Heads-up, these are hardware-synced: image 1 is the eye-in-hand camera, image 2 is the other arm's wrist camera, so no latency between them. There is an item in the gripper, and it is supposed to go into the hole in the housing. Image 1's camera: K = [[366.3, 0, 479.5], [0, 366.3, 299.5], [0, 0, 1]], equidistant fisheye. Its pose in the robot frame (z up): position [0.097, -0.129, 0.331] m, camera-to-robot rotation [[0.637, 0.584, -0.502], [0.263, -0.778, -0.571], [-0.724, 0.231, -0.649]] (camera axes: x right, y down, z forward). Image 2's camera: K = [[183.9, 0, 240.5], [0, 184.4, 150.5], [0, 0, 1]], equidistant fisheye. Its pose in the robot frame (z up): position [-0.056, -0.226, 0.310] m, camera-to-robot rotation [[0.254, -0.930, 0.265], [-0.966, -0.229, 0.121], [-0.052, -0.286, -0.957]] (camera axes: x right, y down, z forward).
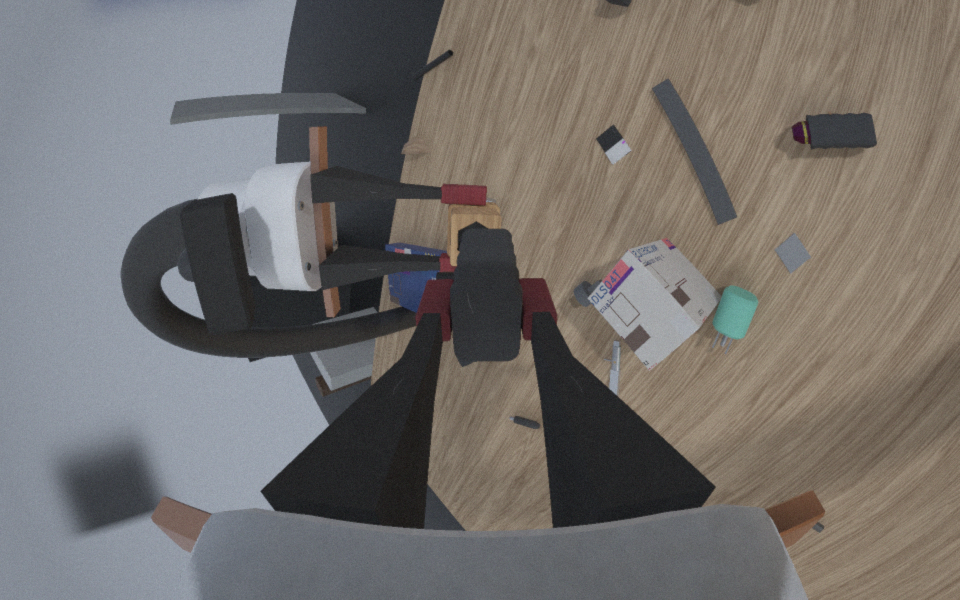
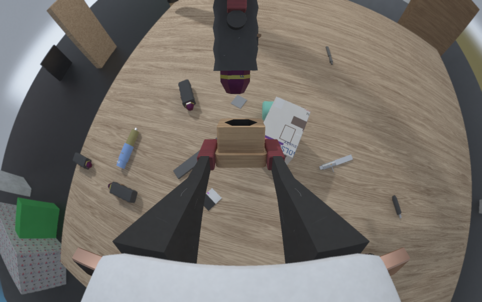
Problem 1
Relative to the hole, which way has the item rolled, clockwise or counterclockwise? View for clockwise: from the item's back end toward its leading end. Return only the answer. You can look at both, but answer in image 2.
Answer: counterclockwise
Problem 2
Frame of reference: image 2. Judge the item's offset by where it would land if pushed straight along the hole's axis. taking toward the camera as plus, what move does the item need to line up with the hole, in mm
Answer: +4 mm
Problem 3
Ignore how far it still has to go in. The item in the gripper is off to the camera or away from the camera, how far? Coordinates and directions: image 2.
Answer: Away from the camera, 4 mm.
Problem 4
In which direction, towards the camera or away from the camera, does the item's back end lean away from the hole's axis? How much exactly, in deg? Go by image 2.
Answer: 6° towards
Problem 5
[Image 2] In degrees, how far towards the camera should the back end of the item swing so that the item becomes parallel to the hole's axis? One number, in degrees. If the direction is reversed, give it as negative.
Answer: -6
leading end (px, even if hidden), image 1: (487, 246)
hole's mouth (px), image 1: (475, 241)
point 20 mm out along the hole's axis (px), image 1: (478, 255)
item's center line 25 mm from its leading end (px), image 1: (486, 267)
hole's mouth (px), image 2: (241, 122)
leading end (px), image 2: (235, 92)
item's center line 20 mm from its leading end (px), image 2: (235, 59)
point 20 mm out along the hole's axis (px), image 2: (241, 88)
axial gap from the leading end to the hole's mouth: 17 mm
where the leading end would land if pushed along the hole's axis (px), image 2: (235, 120)
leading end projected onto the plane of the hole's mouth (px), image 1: (483, 234)
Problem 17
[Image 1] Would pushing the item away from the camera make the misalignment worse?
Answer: No
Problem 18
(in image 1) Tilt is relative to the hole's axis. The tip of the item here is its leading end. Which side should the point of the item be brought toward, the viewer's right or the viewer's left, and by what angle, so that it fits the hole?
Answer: The viewer's left, 6°
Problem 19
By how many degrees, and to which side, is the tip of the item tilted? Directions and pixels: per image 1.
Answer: 6° to the right
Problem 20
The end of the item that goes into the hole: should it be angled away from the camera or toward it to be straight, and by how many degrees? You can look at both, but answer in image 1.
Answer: Toward the camera, 2°
